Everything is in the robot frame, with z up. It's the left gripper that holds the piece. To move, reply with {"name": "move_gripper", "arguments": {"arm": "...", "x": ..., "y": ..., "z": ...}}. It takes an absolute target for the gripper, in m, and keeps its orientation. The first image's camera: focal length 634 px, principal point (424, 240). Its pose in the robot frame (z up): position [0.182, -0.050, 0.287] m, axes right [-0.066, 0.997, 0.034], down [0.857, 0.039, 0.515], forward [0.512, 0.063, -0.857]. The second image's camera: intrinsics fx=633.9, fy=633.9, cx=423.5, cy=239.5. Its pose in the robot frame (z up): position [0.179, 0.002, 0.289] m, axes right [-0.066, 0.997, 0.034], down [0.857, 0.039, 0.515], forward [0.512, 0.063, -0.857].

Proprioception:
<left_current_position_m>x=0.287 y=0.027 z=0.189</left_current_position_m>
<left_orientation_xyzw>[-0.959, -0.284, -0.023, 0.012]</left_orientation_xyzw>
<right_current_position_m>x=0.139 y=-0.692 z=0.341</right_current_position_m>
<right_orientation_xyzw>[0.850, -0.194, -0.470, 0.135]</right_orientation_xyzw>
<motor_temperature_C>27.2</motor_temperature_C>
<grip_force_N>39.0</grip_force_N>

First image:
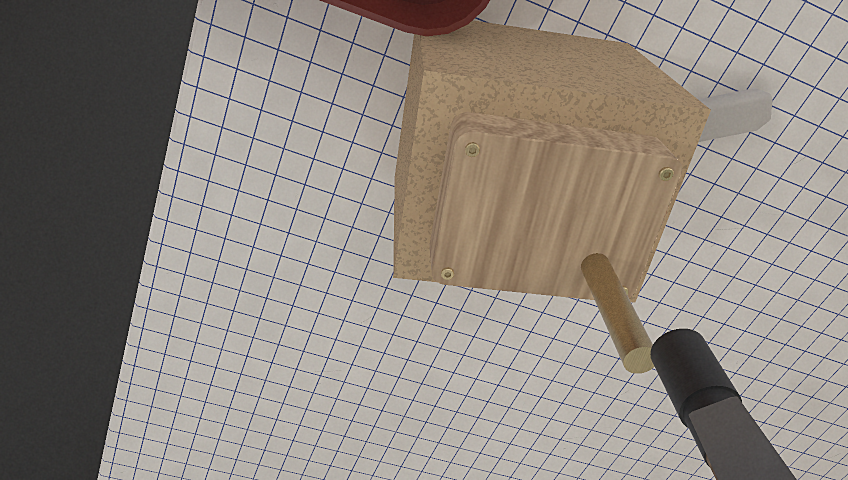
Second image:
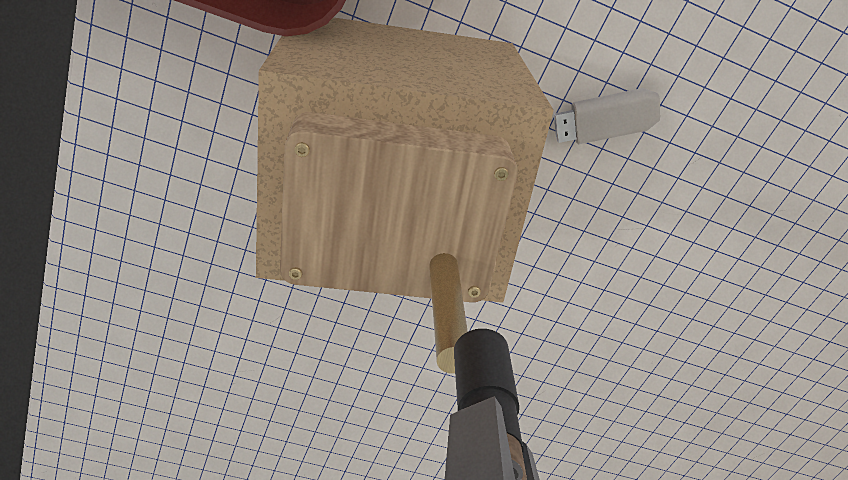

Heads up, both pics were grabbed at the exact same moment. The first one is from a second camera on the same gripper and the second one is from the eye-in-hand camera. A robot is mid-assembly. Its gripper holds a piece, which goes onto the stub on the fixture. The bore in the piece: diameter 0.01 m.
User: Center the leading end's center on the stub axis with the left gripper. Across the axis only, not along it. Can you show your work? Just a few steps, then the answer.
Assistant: Now at x=0.287 y=0.027 z=0.189
Move by x=0.009 y=-0.006 z=0.000
x: 0.287 + 0.009 = 0.296
y: 0.027 - 0.006 = 0.021
z: 0.189 + 0.000 = 0.189
Answer: {"name": "move_gripper", "arguments": {"arm": "left", "x": 0.296, "y": 0.021, "z": 0.189}}
